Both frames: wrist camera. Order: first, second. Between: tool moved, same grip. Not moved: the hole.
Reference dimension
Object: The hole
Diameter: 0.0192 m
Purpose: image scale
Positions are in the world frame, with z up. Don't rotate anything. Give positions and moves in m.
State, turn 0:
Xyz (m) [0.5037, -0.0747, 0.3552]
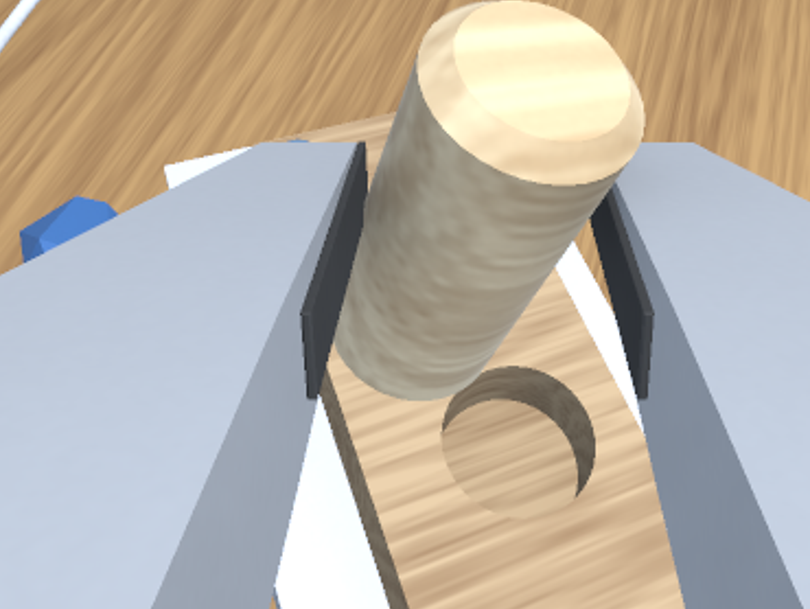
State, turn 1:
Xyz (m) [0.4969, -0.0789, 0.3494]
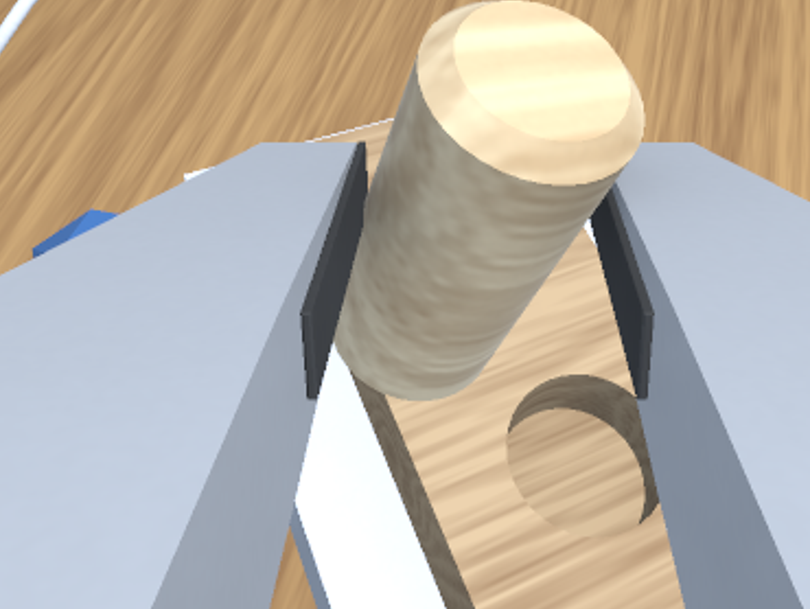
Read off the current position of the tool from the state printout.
[0.4969, -0.0789, 0.3494]

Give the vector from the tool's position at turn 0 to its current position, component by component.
[-0.0068, -0.0042, -0.0058]

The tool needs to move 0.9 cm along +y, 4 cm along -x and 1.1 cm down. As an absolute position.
[0.4569, -0.0699, 0.3384]
